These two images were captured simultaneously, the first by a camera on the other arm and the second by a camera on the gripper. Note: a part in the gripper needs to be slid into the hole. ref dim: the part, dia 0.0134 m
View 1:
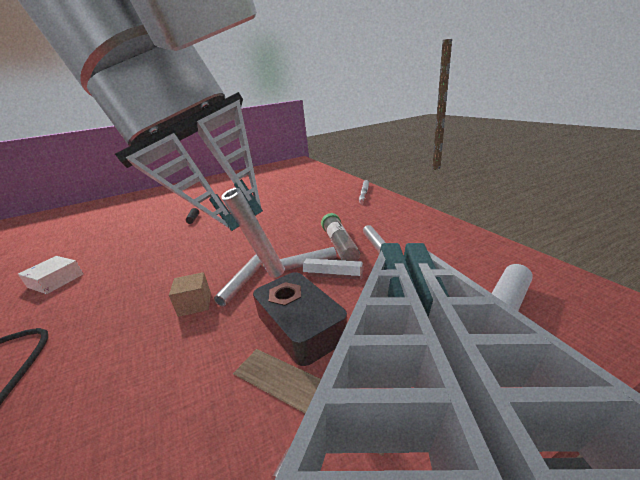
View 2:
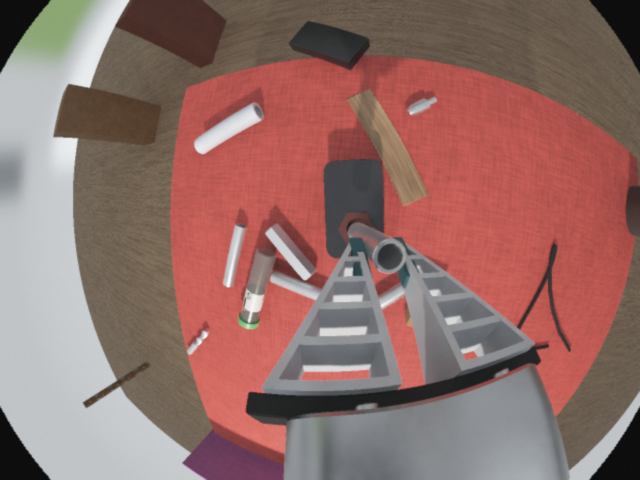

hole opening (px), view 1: [284, 292]
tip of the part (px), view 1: [277, 271]
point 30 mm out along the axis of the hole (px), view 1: [279, 262]
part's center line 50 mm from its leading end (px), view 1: [247, 222]
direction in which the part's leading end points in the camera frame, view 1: [0.32, 0.74, 0.59]
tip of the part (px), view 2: [357, 232]
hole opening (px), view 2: [356, 229]
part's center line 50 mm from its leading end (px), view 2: [374, 245]
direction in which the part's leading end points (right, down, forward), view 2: [0.00, -0.16, 0.99]
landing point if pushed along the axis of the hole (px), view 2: [361, 228]
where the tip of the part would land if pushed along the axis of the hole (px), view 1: [281, 295]
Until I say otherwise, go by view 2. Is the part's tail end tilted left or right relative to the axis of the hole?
right
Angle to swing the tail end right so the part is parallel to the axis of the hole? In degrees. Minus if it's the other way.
-16
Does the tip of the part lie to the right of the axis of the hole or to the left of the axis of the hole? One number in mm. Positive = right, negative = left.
3.4
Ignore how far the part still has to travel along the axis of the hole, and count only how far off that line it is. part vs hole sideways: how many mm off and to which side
3.4 mm, right
